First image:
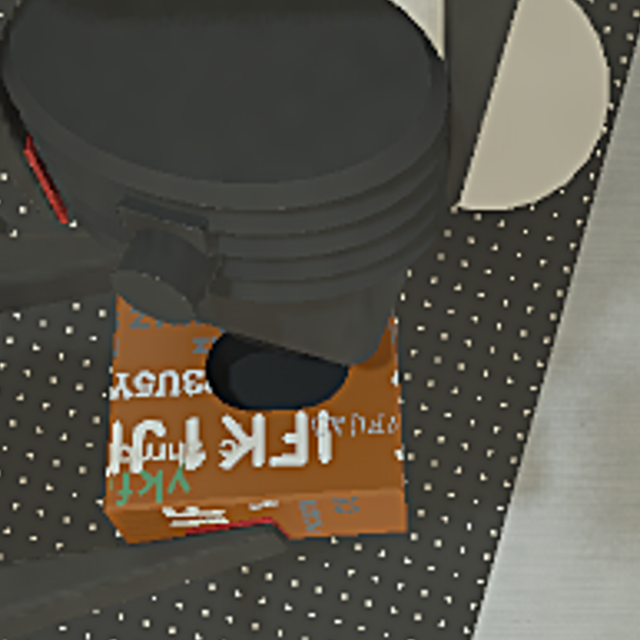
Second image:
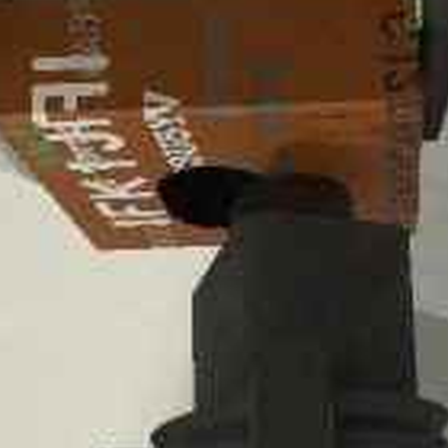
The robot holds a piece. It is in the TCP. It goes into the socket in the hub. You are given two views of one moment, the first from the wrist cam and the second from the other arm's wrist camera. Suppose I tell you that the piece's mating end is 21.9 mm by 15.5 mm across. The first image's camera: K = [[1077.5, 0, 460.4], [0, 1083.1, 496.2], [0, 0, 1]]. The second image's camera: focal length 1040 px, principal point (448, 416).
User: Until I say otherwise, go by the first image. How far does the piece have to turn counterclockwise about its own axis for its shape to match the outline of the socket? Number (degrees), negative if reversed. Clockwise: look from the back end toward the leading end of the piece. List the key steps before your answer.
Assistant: Across its leading end, its midline runs from (221, 291) to (343, 326)
Matched to the socket, that would run from (216, 312) to (347, 306)
So it's rolled about 22° clockwise
Answer: 22
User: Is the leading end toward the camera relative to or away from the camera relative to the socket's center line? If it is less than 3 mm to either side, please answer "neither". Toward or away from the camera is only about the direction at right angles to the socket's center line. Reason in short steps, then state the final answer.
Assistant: The first image: leading end at (282, 309), socket at (277, 364)
The second image: leading end at (290, 203), socket at (221, 200)
Let g be the gap along the axis, d the offset away from the first image's camera, and s the offset to the right in the first image
s ≈ 2.8 mm
In the first image it looks 8.1 mm out along the axis: 0.51 g + 0.86 d - 0.01 s = 8.1
In the second image it looks 0.3 mm out along the axis: 0.92 g - 0.14 d + 0.36 s = 0.3
Solving: g = 0.6 mm, d = 9.1 mm
Answer: Away
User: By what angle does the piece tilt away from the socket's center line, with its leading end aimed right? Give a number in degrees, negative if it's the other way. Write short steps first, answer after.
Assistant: Leading end at (282, 309)
50 mm back along its center line: (224, 71)
If it were straight, that would be at (224, 71)
The difference has a component of 0.0 px right
At about 8.7 px/mm, that's 0.0 / 8.7 = 0.0 mm
Its back end leans asin(0.0 / 50) = 0° that way
Answer: 0
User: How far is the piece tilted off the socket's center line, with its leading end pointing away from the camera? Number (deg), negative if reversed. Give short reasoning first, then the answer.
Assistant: Leading end at (282, 309)
50 mm back along its center line: (224, 71)
If it were straight, that would be at (224, 71)
The difference has a component of 0.0 px away from the camera
At about 6.67 px/mm, that's 0.0 / 6.67 = 0.0 mm
Its back end leans asin(0.0 / 50) = 0° that way
Answer: 0
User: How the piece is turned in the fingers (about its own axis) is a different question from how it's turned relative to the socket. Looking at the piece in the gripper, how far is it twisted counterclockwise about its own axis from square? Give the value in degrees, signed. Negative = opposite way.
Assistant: -21
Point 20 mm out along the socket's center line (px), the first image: (257, 291)
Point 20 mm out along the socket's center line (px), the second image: (224, 338)
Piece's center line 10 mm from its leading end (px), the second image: (293, 271)
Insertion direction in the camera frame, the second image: [-0.06, -0.98, 0.19]
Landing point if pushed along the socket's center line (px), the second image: (290, 199)
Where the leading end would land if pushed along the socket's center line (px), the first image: (282, 311)
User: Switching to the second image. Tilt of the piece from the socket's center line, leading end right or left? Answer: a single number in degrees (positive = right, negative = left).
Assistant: 0
